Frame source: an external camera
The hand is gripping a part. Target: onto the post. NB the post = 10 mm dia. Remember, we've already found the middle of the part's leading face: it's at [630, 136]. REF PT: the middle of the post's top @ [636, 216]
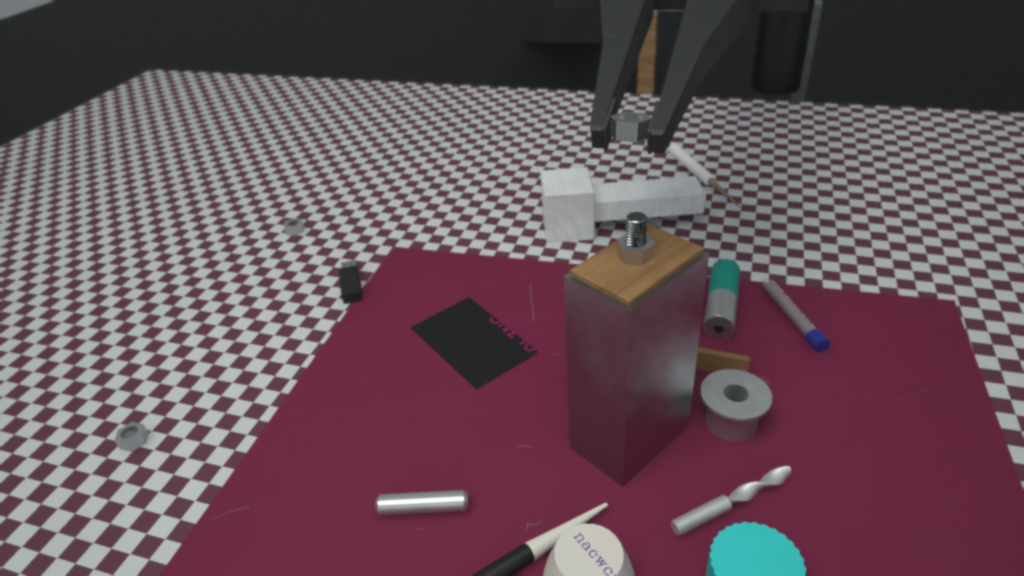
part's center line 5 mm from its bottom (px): [630, 125]
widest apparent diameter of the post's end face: 20 px
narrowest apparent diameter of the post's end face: 10 px
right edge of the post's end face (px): [646, 216]
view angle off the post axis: 59 degrees
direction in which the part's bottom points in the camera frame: [0.03, 0.87, 0.49]
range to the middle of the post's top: 33.9 cm
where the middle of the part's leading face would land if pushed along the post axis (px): [627, 217]
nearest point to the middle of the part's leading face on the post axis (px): [640, 135]
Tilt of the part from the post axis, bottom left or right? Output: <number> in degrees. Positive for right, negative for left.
-1
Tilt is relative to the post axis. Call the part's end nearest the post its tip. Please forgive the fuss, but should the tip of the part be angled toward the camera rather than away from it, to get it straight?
No
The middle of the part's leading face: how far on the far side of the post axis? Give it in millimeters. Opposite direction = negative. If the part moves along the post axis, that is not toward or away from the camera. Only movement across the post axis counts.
-1
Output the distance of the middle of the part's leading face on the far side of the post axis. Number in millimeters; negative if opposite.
-1
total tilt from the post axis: 8 degrees
